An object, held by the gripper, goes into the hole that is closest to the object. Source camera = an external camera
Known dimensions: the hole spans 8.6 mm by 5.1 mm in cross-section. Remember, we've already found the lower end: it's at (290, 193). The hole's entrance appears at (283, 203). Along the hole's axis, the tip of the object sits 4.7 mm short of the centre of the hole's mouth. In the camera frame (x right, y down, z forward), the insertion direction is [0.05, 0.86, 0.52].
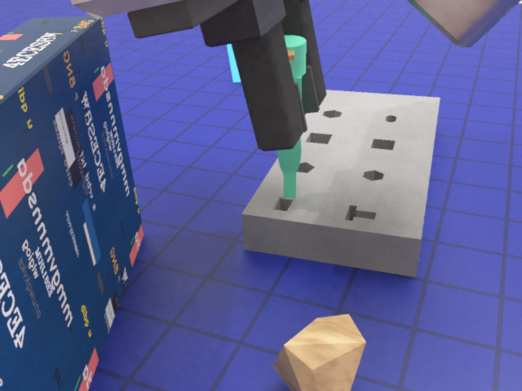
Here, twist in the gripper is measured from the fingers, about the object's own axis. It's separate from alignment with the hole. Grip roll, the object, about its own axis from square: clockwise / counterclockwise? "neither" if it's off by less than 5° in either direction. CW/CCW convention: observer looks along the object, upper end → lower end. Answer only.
Counterclockwise
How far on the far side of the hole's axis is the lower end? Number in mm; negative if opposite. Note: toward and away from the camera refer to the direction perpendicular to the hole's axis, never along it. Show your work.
Lower end at (290, 193), hole at (283, 203)
Gap along the axis ≈ 4.7 mm
Pushed straight in, it lands at (290, 203)
Its miss has a component of 0.1 px towards the camera
Scale that way ≈ 1.39 px/mm
Offset = 0.1 / 1.39 = 0.1 mm
Answer: -0.1
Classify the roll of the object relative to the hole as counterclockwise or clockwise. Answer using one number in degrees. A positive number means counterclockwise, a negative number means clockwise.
15
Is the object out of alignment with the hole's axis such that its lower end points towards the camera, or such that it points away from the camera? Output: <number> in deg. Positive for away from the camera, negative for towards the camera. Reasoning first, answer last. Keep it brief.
If it were straight, the object would be seen about 59° from end-on
It's seen about 61° from end-on
Its upper end leans 61 - 59 = 2° away from the camera, so its lower end points towards the camera
Answer: -2
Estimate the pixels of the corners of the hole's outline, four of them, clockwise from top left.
(280, 197), (292, 198), (286, 210), (273, 208)
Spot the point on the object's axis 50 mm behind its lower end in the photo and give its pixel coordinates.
(288, 61)
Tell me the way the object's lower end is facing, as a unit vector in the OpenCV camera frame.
[0.04, 0.87, 0.49]
